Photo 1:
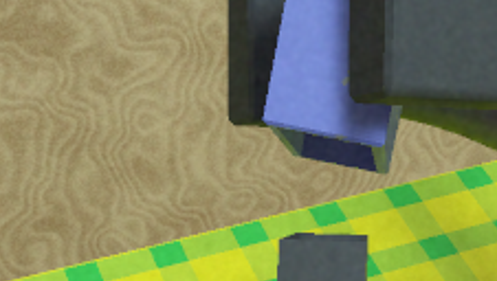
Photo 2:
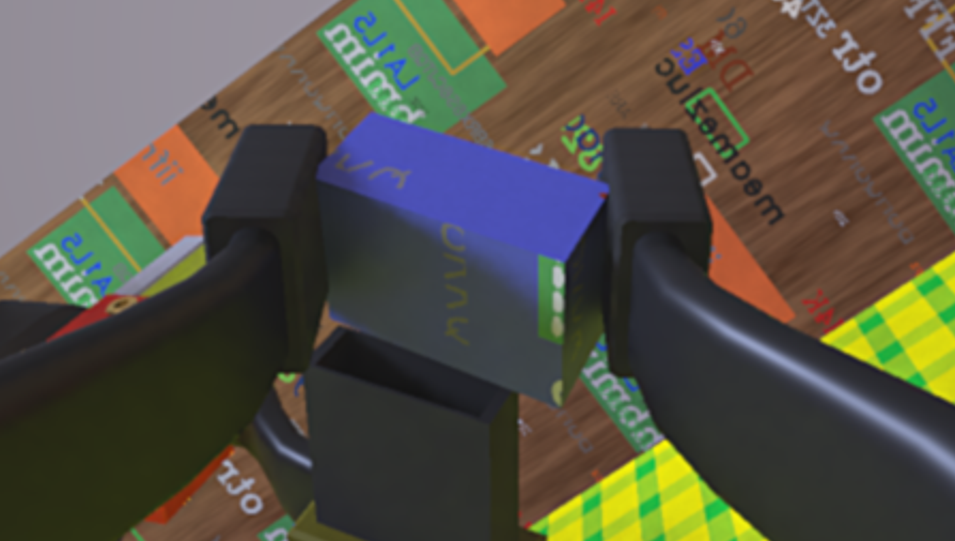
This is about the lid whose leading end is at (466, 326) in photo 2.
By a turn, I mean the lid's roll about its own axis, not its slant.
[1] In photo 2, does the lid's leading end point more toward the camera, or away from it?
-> Away
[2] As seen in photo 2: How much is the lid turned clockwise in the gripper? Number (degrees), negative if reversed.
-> 26
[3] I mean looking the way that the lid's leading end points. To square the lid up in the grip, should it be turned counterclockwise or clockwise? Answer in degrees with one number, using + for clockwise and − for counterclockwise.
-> -26
